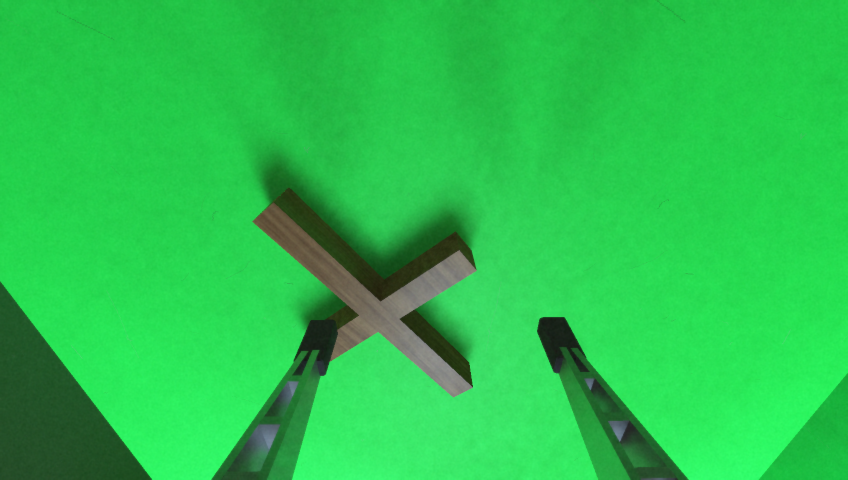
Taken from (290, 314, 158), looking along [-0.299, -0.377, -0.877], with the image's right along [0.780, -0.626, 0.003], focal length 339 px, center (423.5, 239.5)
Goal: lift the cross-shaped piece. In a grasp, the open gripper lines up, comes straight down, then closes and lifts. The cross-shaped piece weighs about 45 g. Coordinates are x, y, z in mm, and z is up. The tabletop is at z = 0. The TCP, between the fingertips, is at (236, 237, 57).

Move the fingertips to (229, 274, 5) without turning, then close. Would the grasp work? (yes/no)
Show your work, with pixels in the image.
Open fingertips: (295, 215) and (455, 213)
Their height above the table: 5 mm
Way in: a finger hits the cross-shaped piece at (280, 234).
Answer: no

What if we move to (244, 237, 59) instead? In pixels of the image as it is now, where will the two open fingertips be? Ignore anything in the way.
(351, 320) and (557, 318)

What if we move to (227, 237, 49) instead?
(327, 322) and (514, 320)

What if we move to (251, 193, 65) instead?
(436, 385) and (629, 383)

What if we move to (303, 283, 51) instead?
(389, 116) and (652, 113)

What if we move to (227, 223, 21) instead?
(360, 302) and (515, 300)

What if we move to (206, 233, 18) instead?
(319, 305) and (469, 303)
